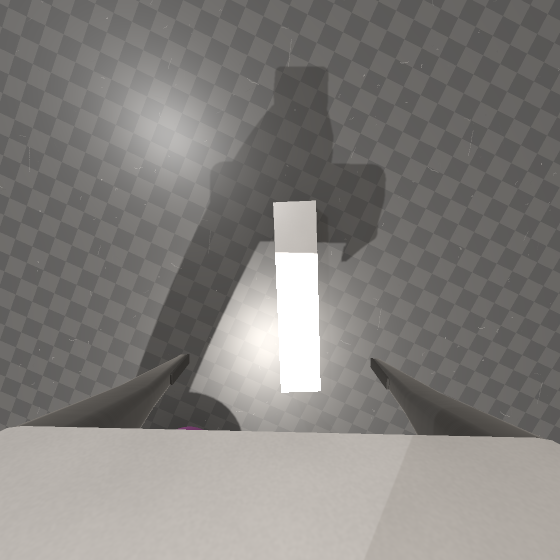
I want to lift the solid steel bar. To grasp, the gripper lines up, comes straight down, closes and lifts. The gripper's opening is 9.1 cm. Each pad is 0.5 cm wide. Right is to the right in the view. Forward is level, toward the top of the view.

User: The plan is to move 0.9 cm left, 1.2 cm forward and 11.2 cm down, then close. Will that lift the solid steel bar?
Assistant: Yes

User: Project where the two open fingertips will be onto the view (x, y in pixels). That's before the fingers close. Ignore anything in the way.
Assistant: (219, 295) and (322, 297)

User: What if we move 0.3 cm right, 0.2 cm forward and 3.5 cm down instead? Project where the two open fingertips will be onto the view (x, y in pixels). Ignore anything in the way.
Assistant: (211, 333) and (357, 336)

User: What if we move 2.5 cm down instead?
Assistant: (203, 341) and (357, 344)

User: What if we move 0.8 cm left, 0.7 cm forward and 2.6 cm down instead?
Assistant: (190, 329) and (344, 332)

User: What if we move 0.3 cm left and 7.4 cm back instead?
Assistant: (188, 491) and (358, 495)
